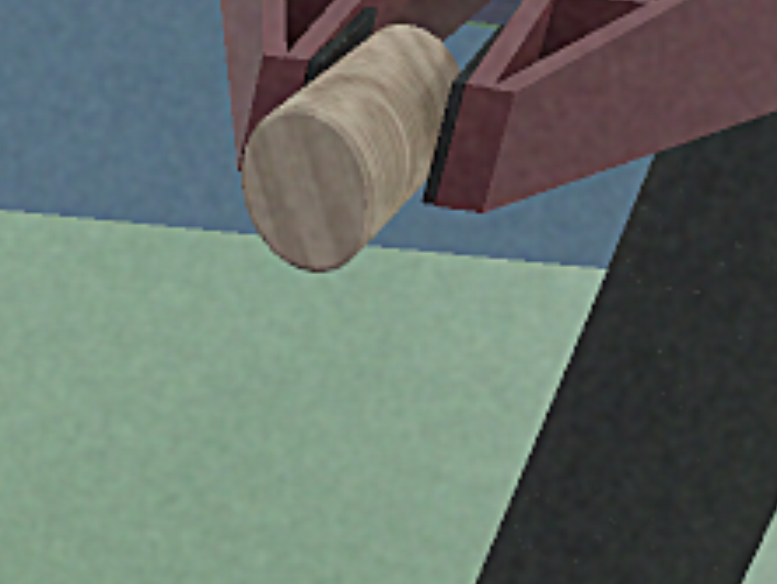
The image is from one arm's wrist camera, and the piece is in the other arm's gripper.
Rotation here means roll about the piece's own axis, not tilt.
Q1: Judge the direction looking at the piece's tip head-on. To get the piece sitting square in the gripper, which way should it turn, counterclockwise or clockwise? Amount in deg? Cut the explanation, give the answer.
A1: Clockwise, 27.1°
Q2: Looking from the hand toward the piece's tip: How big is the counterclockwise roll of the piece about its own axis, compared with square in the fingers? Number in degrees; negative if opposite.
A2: -27.1
